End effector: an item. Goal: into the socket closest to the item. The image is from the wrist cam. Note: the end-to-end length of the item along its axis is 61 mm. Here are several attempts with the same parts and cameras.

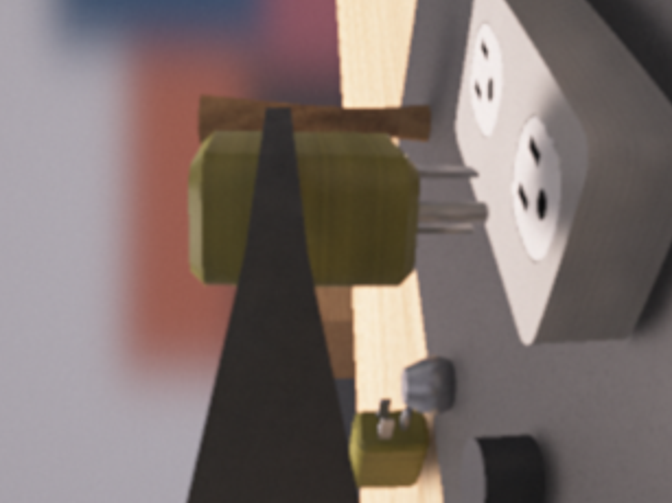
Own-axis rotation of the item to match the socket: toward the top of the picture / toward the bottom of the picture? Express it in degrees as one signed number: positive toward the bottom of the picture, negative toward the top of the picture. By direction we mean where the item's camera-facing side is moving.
+23
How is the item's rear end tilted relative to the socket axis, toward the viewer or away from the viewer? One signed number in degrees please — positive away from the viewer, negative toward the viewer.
0
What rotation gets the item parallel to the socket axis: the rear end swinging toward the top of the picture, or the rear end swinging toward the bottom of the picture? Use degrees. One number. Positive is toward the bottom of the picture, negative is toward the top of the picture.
0
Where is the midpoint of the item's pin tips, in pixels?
(479, 205)
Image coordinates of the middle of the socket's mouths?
(534, 188)

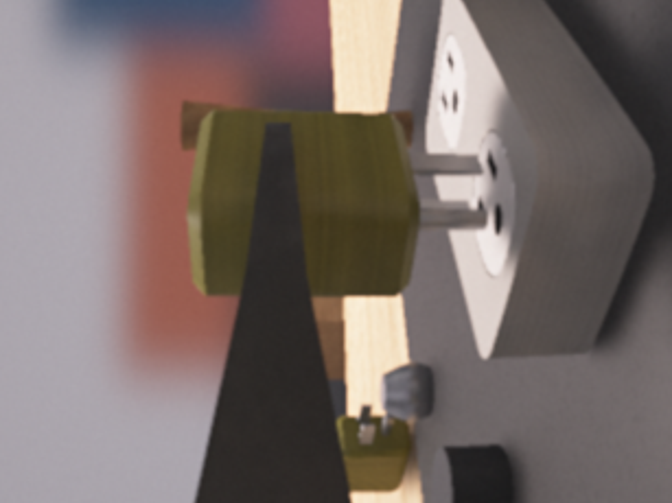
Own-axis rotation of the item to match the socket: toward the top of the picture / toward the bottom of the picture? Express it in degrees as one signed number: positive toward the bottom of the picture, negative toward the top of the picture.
0
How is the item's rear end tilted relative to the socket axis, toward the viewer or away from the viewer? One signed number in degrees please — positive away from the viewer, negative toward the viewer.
0
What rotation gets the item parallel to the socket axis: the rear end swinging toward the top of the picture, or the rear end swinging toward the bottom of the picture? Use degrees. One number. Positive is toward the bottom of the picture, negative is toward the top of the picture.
0
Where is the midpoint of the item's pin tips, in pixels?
(480, 202)
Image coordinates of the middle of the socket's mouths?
(491, 202)

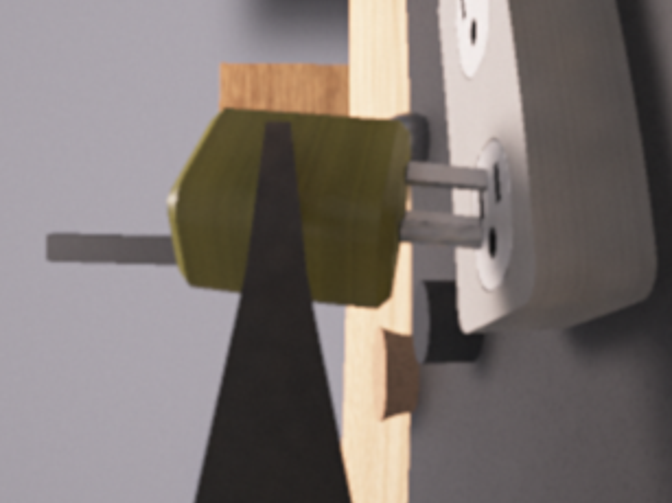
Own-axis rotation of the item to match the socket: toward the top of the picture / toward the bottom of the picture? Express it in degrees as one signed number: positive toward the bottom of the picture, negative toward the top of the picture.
+36
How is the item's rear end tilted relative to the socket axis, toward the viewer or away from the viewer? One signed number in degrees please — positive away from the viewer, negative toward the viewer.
+13
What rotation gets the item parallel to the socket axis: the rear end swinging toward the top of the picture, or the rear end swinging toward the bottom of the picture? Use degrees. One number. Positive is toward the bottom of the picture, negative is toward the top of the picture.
+5
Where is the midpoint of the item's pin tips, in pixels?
(483, 220)
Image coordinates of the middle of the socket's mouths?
(490, 215)

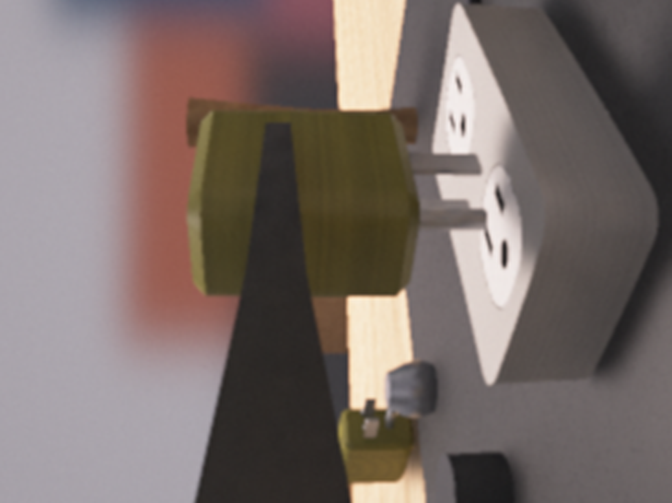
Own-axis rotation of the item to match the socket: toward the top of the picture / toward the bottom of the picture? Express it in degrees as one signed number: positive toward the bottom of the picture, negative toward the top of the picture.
+2
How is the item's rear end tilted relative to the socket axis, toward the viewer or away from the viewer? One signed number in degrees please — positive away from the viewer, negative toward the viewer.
0
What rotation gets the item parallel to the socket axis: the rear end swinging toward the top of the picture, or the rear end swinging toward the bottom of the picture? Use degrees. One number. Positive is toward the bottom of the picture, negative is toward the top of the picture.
0
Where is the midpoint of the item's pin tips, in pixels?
(480, 202)
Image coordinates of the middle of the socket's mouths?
(498, 235)

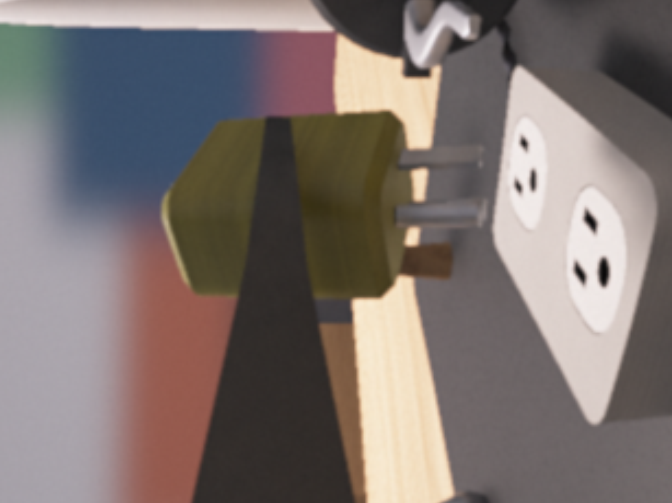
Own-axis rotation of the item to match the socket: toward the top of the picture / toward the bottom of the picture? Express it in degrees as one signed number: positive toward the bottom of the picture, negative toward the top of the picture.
-9
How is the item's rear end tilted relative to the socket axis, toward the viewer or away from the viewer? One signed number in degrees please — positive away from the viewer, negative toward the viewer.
+20
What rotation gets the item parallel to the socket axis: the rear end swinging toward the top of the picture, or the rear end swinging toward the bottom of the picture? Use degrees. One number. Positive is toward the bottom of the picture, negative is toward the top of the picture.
-1
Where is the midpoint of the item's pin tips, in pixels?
(483, 197)
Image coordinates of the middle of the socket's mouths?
(593, 258)
